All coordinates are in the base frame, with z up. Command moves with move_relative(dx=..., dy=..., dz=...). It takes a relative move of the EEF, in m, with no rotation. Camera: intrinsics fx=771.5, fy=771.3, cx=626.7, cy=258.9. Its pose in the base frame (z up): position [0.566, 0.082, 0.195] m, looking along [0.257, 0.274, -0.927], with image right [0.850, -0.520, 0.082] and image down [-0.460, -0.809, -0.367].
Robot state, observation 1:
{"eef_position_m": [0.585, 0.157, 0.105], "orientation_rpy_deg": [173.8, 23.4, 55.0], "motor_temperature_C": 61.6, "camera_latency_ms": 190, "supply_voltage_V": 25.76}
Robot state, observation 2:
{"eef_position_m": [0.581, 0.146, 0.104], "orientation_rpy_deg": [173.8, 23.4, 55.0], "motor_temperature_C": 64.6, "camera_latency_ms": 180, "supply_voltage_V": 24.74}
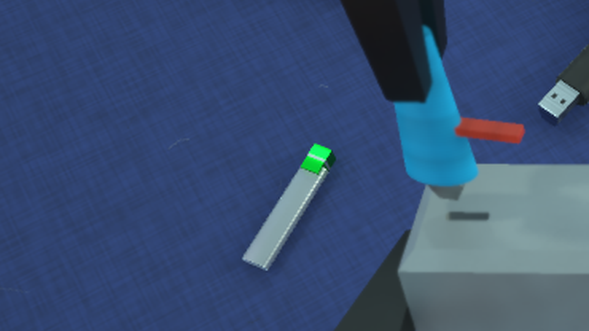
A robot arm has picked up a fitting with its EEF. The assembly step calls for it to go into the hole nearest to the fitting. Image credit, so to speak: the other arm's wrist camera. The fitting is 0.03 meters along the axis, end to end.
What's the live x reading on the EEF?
0.581
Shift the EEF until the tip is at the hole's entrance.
move_relative(dx=0.001, dy=-0.004, dz=-0.001)
